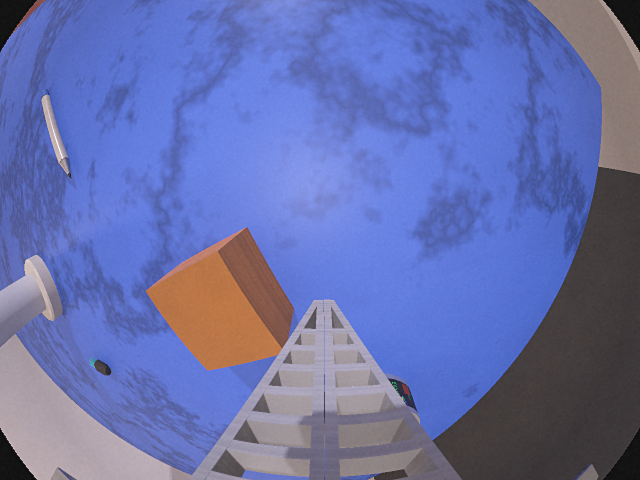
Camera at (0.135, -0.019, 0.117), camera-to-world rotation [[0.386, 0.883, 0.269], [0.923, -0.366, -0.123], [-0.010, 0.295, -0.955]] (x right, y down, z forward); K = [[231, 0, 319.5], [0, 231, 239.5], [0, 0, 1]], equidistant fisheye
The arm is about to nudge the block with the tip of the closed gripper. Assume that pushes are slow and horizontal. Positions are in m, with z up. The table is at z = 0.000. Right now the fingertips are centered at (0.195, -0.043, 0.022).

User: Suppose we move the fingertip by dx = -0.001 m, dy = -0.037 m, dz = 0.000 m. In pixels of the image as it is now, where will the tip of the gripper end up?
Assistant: (259, 327)

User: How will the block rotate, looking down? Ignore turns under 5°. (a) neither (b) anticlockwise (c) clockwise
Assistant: c

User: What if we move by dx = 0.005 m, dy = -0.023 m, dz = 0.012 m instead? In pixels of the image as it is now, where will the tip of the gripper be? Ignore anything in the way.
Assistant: (284, 343)

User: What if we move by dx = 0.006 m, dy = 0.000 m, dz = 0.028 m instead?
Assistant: (329, 357)

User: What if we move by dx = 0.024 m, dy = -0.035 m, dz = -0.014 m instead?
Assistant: (286, 341)

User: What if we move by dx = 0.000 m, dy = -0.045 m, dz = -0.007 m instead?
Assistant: (250, 324)

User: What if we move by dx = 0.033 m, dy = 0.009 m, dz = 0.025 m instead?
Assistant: (368, 380)

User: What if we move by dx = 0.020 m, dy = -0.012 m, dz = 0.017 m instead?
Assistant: (316, 364)
